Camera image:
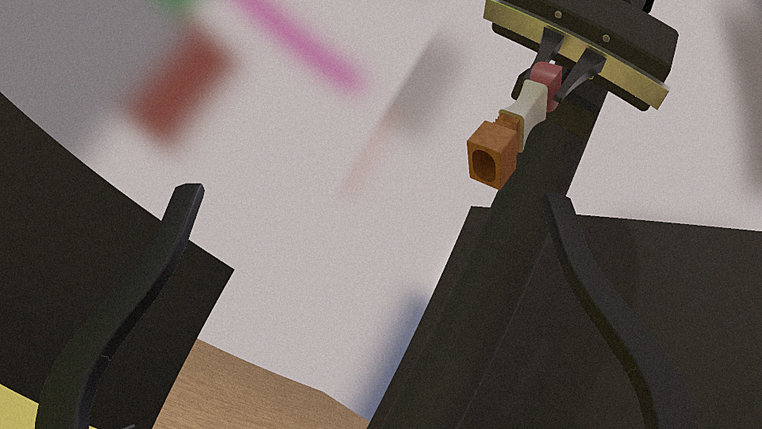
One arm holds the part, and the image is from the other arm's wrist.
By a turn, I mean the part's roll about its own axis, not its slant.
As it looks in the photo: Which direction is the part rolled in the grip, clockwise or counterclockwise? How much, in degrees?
Counterclockwise, 14 degrees
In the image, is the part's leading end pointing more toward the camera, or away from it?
Toward
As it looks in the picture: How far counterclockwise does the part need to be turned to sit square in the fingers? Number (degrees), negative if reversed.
-14
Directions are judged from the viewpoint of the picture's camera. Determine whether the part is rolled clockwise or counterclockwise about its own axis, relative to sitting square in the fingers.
Counterclockwise
